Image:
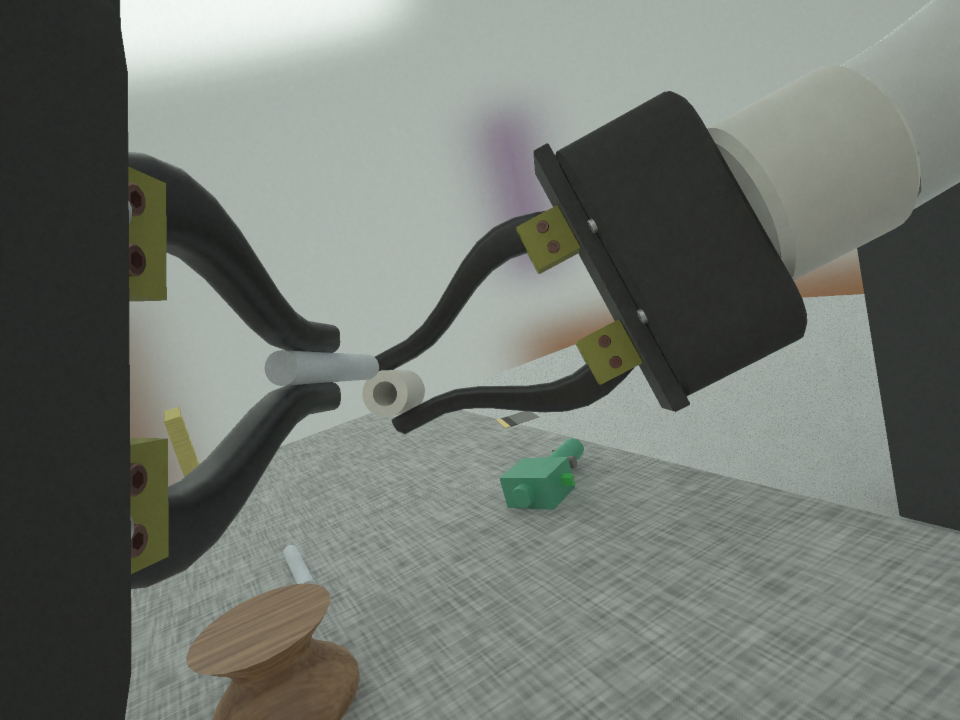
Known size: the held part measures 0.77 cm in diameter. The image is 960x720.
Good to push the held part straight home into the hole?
No. Move the held part 9.0 mm toward the bottom of the picture and 2.0 mm away from the viewer. Then push it straight in.
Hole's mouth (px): (384, 393)
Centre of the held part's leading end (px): (366, 367)
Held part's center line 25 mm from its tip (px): (335, 367)
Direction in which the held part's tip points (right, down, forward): [0.15, 0.01, 0.99]
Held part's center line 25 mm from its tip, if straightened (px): (335, 367)
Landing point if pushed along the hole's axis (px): (388, 366)
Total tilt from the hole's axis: 0°
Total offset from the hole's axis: 9.3 mm
